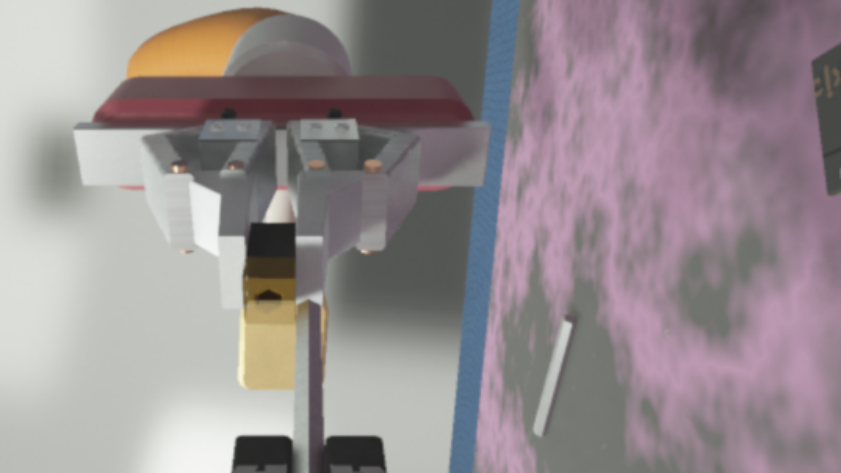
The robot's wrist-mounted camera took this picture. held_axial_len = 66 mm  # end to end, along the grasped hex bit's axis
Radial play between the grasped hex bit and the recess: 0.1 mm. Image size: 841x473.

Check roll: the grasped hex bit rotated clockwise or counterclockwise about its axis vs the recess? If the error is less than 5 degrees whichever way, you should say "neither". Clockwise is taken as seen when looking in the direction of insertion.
neither
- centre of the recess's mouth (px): [269, 301]
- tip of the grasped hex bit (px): [308, 308]
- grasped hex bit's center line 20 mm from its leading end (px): [308, 377]
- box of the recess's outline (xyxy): [256, 291, 281, 312]
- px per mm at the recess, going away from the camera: 3.7
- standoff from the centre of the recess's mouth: 2.5 mm
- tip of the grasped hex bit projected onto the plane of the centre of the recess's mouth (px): [308, 301]
